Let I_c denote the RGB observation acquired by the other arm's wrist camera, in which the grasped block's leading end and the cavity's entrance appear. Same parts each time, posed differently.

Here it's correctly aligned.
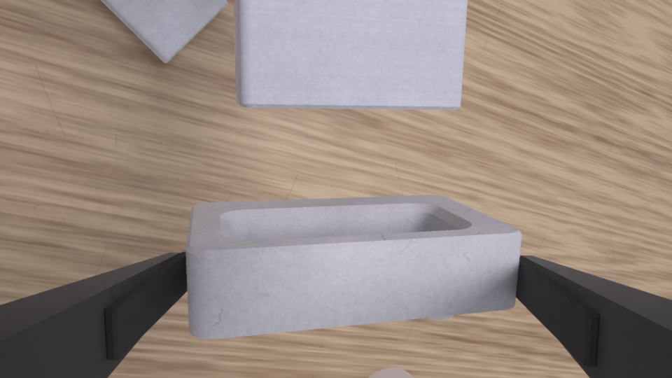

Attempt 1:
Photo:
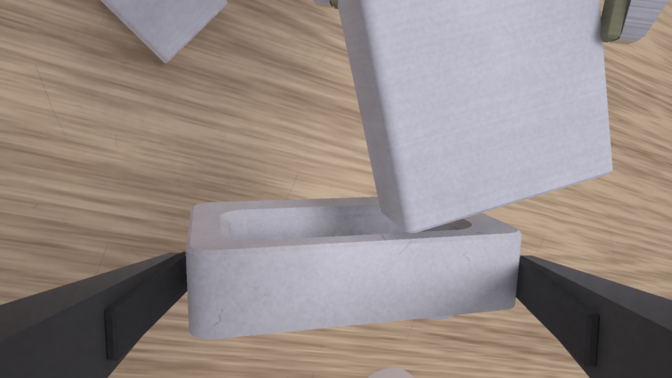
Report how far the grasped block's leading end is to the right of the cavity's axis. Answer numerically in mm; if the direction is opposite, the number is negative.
30.5

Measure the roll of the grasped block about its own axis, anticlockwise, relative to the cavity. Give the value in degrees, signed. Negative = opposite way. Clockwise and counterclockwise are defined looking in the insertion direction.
-1

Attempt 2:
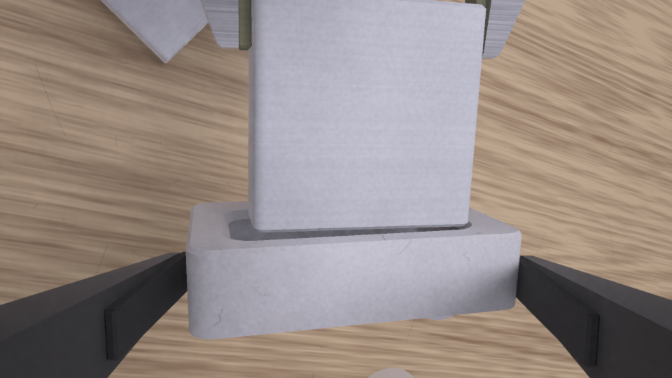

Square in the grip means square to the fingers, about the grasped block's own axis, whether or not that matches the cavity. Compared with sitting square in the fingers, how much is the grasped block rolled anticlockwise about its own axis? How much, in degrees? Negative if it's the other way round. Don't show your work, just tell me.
0

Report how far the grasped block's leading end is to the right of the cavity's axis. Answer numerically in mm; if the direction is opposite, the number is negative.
2.6

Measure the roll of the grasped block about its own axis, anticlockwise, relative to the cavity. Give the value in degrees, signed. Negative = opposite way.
-1

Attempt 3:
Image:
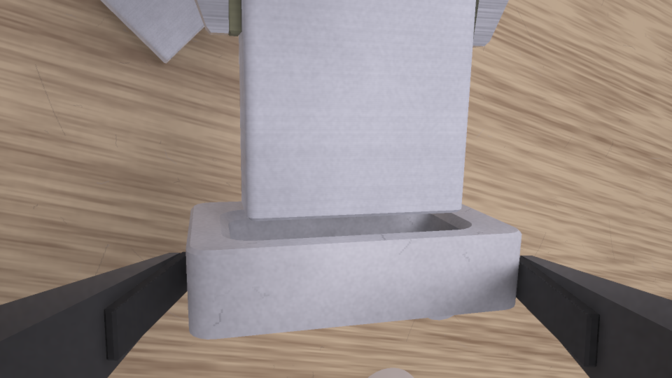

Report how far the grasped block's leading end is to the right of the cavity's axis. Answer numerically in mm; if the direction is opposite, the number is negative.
1.2

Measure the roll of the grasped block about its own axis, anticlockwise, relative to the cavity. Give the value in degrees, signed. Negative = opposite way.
0

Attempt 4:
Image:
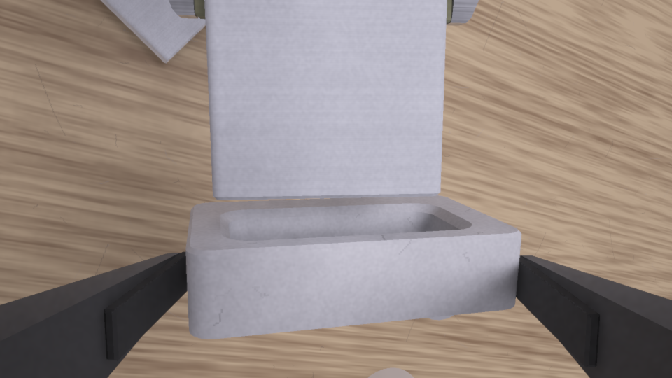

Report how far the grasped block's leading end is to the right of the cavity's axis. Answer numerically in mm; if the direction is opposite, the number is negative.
-3.9

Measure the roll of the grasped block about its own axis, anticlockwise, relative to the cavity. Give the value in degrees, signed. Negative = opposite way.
-9

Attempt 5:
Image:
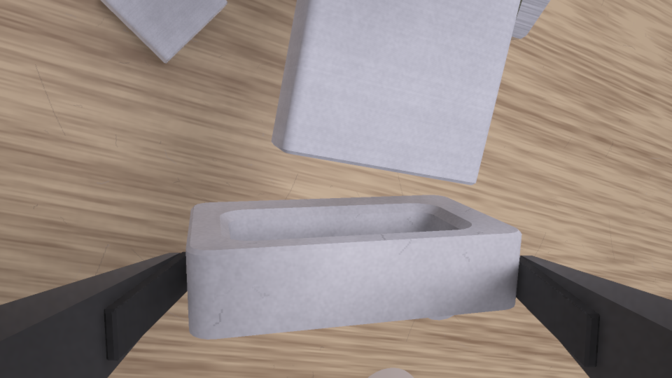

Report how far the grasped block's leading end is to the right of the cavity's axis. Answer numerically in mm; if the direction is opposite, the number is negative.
5.9

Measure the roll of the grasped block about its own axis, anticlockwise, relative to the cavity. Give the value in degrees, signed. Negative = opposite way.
2

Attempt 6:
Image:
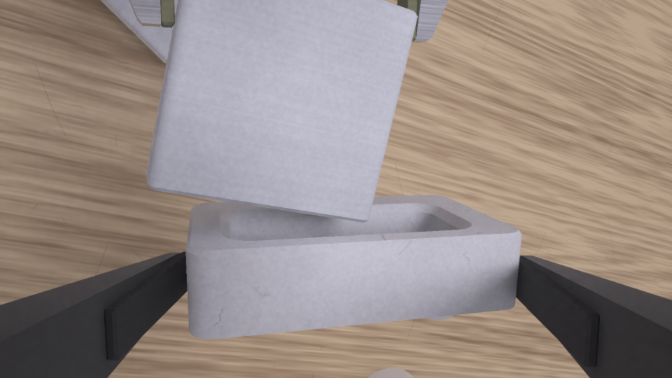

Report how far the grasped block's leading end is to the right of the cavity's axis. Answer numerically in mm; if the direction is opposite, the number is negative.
-17.9

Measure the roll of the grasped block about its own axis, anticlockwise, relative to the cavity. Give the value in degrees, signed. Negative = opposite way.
7

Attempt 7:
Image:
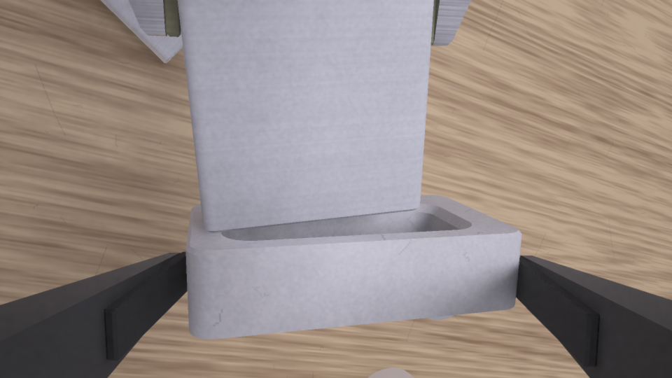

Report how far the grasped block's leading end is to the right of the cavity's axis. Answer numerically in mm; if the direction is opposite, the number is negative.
-7.3

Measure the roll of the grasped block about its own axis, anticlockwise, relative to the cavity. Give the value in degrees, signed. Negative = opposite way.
0
